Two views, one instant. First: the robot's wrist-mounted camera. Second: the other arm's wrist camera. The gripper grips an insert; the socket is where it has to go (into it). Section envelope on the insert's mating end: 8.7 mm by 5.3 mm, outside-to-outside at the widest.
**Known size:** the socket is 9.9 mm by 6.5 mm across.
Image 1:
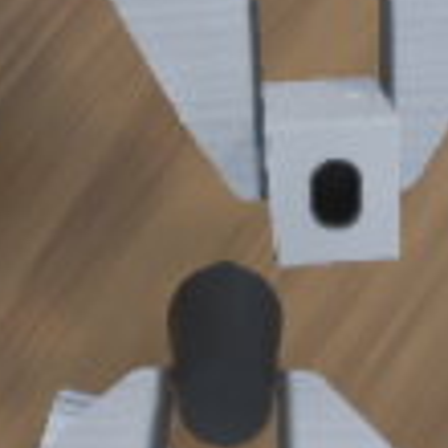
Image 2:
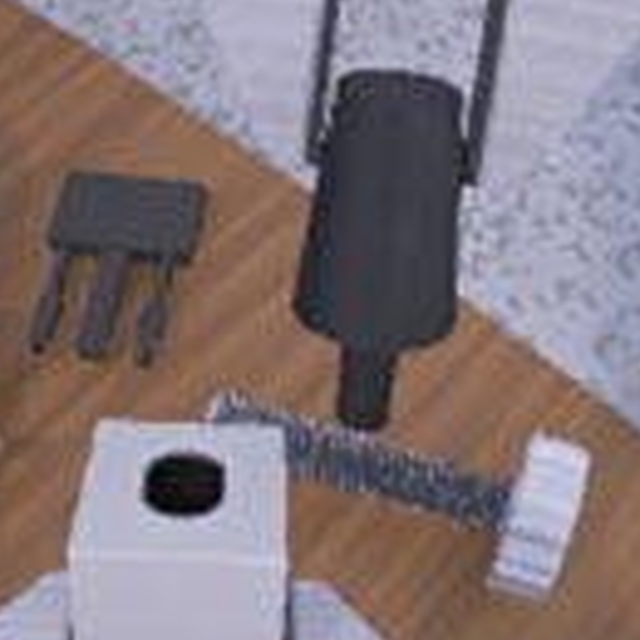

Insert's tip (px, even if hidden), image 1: (225, 287)
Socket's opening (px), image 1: (336, 195)
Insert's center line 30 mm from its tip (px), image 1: (225, 393)
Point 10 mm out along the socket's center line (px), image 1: (345, 222)
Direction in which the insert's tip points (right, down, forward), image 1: [-0.09, -0.44, 0.89]
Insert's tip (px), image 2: (362, 410)
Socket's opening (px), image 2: (184, 483)
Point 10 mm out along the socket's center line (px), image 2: (185, 383)
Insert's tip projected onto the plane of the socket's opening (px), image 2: (361, 419)
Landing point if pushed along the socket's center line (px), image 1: (225, 284)
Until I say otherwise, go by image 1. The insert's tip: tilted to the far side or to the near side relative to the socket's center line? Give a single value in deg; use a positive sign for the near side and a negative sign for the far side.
-2.6
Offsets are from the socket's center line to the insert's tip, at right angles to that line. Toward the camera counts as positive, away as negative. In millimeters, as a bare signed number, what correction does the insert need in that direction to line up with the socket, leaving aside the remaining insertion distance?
11.1
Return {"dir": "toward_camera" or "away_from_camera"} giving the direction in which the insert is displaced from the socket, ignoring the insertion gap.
{"dir": "away_from_camera"}
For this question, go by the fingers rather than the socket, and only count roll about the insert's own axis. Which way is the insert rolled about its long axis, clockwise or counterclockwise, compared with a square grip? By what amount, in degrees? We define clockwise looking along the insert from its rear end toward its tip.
Counterclockwise, 0.6 deg
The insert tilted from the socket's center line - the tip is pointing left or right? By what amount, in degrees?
Right, 0.2 deg
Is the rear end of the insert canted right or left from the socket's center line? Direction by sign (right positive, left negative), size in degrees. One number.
-0.2
